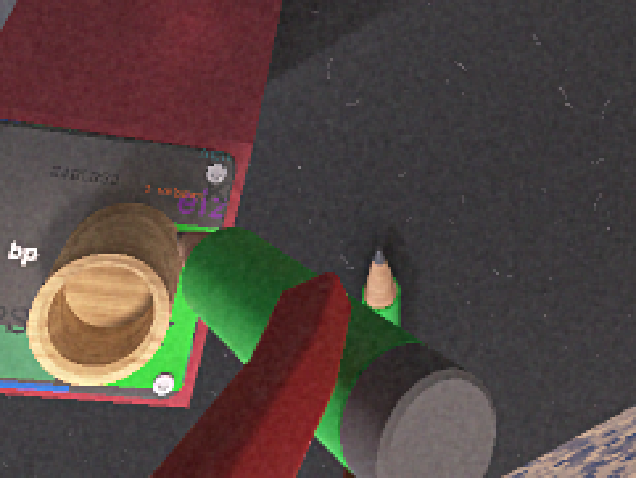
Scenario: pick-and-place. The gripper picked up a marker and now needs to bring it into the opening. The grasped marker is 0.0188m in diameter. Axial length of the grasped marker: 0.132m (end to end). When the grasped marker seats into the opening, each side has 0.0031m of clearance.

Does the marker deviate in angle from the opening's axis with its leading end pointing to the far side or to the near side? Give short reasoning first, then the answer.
Leading end at (179, 235)
50 mm back along its center line: (243, 287)
If it were straight, that would be at (151, 339)
The difference has a component of 58.9 px to the near side
At about 5.12 px/mm, that's 58.9 / 5.12 = 11.5 mm
Its rear end leans asin(11.5 / 50) = 13° that way, so its leading end points to the far side
So: Far side
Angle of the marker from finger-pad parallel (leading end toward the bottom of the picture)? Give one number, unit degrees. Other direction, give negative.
-2
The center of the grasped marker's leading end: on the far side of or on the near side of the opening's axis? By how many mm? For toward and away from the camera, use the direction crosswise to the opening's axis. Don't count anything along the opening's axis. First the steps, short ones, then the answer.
Leading end at (179, 235), opening at (100, 319)
Gap along the axis ≈ 0.5 mm
Pushed straight in, it lands at (179, 234)
Its miss has a component of 98.9 px to the near side
Scale that way ≈ 4.15 px/mm
Offset = 98.9 / 4.15 = 23.8 mm
So: 23.8 mm to the near side
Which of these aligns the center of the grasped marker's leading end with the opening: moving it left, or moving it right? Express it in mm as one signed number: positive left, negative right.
11.8
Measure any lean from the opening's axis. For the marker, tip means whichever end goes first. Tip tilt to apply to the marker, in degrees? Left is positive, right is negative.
-17°
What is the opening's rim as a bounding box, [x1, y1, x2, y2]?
[45, 268, 153, 370]
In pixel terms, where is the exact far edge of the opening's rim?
(83, 369)
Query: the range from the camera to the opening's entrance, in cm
27.3 cm
